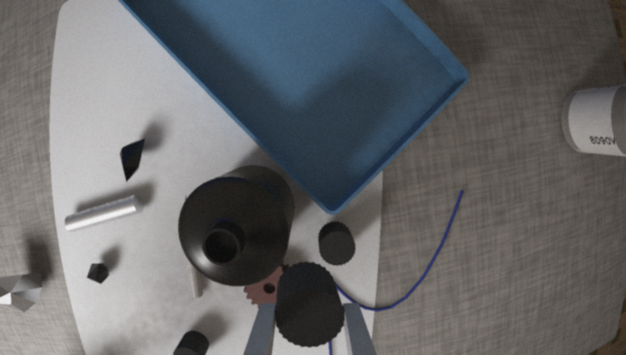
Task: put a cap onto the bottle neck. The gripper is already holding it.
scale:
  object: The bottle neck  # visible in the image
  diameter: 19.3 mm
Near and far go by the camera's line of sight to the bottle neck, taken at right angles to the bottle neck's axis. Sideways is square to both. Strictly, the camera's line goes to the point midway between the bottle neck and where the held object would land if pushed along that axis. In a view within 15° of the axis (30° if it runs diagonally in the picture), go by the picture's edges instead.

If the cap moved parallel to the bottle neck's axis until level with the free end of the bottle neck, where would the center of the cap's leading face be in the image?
[306, 276]
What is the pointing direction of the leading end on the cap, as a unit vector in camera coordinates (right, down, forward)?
[-0.08, -0.11, 0.99]
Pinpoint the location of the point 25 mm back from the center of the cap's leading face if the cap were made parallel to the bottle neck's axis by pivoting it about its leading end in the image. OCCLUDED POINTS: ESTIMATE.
[305, 317]
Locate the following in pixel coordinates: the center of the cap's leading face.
[306, 288]
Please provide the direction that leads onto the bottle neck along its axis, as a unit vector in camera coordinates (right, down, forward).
[-0.01, -0.12, 0.99]
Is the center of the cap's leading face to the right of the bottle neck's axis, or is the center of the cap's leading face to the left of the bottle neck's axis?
right
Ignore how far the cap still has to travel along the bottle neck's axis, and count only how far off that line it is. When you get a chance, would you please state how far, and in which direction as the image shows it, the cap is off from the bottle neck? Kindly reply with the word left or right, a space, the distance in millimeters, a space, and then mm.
right 42.4 mm
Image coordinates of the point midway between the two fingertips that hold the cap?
[309, 308]
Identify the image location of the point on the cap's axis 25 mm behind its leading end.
[310, 316]
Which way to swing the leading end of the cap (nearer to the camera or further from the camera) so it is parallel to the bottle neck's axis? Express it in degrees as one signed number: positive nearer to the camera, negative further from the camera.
1
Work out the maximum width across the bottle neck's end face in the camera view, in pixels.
41 px
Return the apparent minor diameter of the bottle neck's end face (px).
37 px
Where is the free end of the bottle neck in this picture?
[220, 247]
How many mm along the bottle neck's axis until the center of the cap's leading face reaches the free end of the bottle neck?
13.3 mm
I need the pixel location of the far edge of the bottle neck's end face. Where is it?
[215, 265]
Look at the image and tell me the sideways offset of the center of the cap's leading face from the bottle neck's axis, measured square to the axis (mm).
42.5 mm
